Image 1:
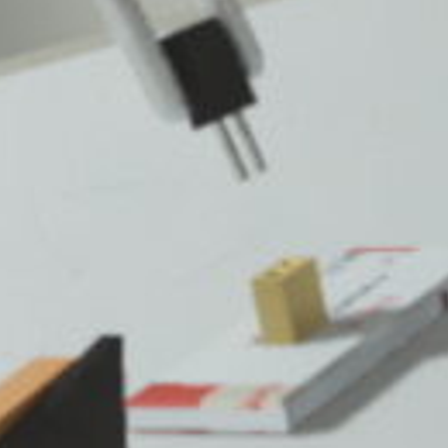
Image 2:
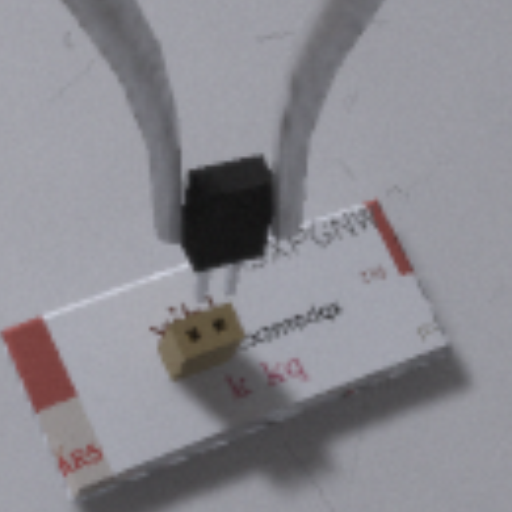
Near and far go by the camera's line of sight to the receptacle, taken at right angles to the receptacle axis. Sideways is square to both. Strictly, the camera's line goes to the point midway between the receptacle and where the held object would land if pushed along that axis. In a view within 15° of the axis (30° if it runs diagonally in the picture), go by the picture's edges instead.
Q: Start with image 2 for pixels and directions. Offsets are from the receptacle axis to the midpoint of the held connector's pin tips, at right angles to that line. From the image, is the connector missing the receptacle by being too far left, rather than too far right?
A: Yes

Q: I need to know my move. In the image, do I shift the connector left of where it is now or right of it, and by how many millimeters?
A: Right of it, 1.2 mm

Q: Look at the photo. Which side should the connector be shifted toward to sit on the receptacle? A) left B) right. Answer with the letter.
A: B

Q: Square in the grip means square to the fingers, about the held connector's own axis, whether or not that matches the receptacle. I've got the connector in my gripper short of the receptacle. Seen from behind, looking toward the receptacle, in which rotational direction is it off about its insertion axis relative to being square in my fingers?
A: Counter-clockwise

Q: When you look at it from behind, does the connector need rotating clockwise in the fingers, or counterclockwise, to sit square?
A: clockwise

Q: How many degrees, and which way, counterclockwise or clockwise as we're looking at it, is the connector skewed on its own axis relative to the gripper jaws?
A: 19 degrees counterclockwise

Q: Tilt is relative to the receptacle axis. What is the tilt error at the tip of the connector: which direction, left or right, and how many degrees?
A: Right, 12°

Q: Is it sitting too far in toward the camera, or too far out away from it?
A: Too far in toward the camera

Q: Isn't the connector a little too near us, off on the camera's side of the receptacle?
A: Yes

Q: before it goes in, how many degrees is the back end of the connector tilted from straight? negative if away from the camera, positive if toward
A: -12°

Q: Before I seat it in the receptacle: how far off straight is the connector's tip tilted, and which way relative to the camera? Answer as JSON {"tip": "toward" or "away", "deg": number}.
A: {"tip": "toward", "deg": 12}

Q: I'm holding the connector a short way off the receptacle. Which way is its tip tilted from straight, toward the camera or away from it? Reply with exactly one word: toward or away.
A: toward
